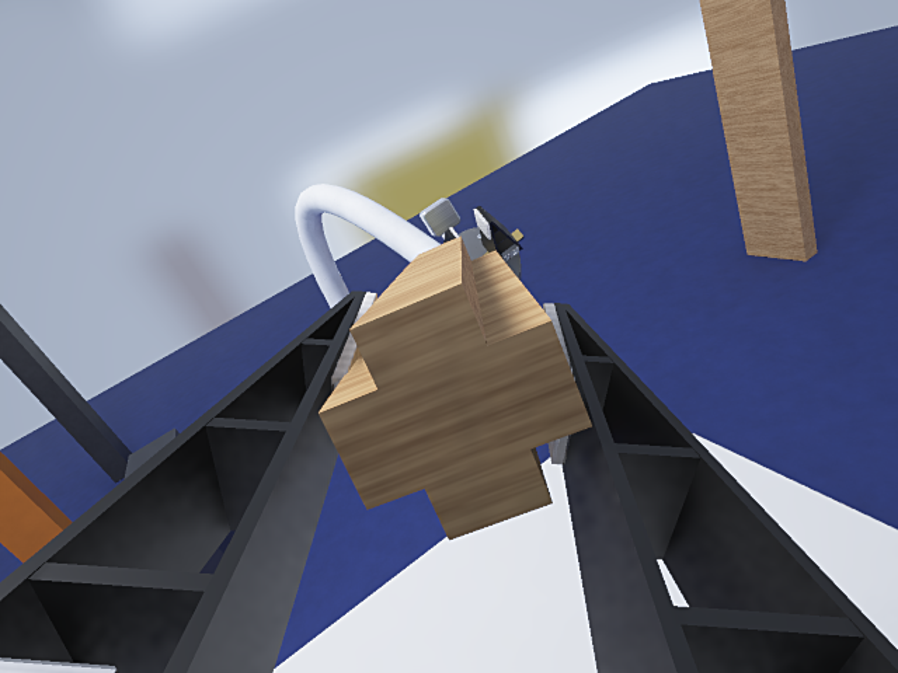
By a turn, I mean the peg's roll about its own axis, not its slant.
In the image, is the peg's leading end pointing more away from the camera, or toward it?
Away

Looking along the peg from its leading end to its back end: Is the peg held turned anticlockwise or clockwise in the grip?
Clockwise

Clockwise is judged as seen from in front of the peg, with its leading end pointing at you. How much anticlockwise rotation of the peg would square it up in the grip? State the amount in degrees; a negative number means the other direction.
26

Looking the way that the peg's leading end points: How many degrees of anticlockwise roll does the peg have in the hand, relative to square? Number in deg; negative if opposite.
26
